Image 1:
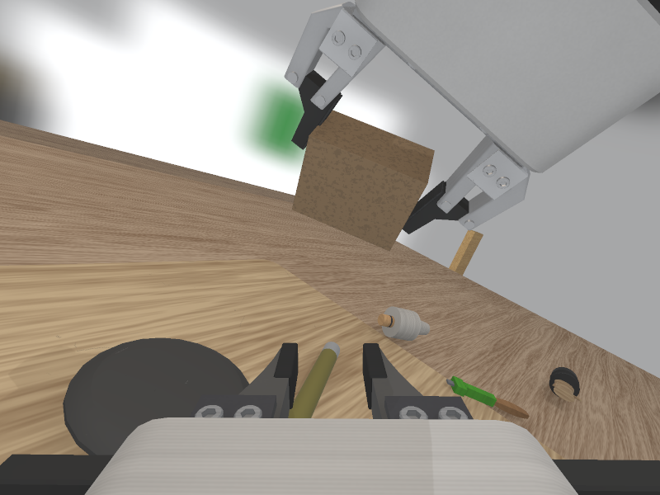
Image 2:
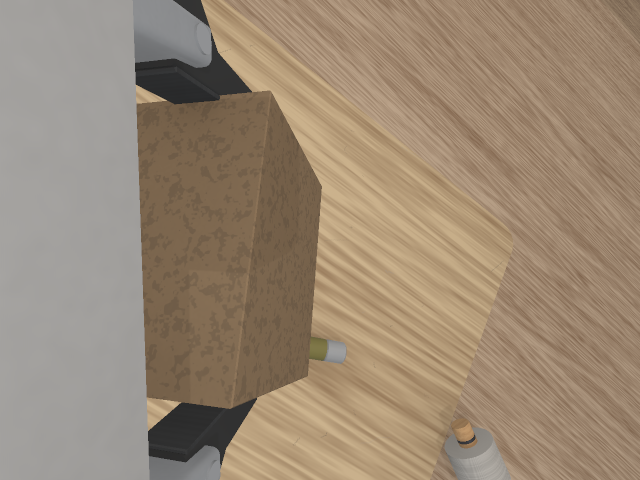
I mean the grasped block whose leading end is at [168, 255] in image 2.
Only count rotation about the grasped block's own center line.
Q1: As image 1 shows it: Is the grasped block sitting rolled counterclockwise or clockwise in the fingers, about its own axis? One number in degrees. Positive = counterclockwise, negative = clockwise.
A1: +19.0
